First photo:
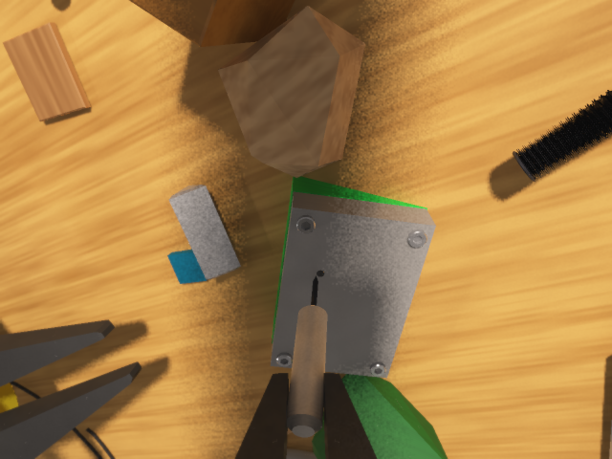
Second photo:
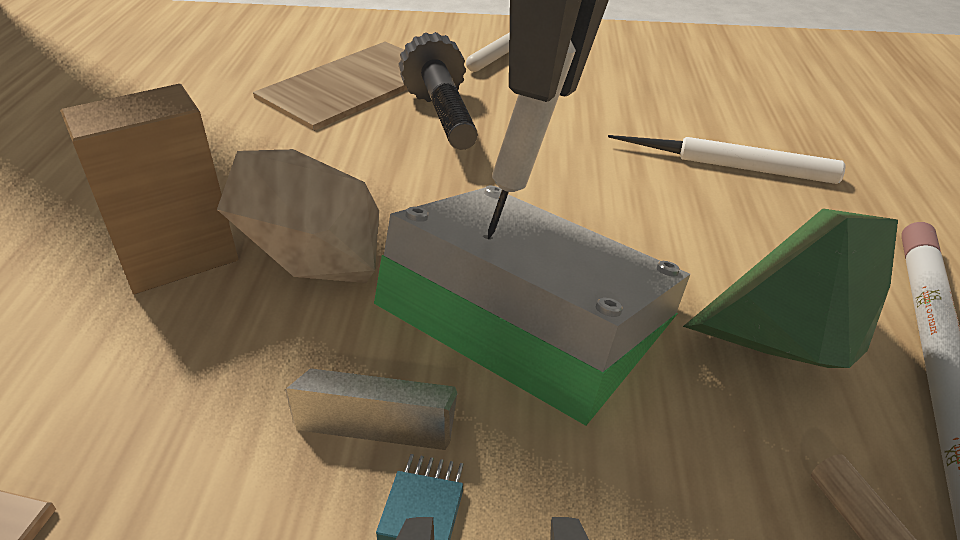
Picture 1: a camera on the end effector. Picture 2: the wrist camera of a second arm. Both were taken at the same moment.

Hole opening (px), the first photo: [320, 273]
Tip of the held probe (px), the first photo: [316, 276]
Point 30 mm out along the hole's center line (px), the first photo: [323, 327]
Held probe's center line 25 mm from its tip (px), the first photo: [311, 327]
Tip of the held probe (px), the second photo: [488, 239]
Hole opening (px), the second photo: [487, 237]
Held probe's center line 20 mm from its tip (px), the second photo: [509, 179]
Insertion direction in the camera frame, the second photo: [-0.20, 0.88, 0.43]
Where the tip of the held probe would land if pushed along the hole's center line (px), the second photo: [488, 239]
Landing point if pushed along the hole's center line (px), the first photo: [316, 275]

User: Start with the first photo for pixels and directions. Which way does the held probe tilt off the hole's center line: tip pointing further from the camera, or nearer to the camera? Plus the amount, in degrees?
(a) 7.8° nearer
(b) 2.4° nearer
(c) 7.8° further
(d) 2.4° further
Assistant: a

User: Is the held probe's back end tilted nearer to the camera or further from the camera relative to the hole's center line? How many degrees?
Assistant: 7.8° further

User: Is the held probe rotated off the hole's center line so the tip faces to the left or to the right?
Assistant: Right

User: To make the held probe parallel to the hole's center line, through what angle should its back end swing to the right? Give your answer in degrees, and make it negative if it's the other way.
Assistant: 4.7

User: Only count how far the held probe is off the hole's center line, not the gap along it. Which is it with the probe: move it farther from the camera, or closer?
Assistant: Move it closer to the camera, 1.0 mm.

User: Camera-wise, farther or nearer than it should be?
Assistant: Farther
